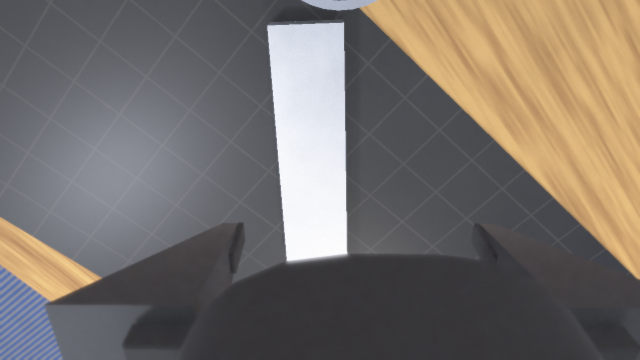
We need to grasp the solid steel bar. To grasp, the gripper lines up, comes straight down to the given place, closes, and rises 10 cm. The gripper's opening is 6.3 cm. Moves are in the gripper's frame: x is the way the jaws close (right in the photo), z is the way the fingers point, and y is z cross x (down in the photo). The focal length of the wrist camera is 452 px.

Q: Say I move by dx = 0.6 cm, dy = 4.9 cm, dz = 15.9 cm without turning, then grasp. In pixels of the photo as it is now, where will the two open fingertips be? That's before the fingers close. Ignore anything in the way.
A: [297, 160] and [396, 161]

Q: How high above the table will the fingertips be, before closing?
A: 0.3 cm

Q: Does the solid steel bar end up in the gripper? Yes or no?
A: No

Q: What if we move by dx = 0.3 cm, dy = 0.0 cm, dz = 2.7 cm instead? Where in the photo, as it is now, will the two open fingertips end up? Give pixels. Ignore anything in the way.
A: [267, 186] and [457, 187]

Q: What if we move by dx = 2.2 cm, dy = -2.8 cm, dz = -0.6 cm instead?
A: [326, 146] and [592, 147]

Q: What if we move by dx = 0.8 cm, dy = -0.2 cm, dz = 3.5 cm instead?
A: [284, 170] and [467, 171]

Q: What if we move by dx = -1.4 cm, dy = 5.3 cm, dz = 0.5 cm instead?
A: [217, 355] and [403, 356]

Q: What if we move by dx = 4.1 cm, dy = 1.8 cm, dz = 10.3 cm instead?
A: [362, 148] and [488, 149]

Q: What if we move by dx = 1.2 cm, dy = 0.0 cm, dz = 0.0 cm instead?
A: [289, 231] and [516, 232]

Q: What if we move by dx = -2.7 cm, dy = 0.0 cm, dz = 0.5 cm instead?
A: [152, 220] and [371, 221]

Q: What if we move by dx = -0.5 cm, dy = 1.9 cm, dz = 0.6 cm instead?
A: [237, 274] and [441, 275]
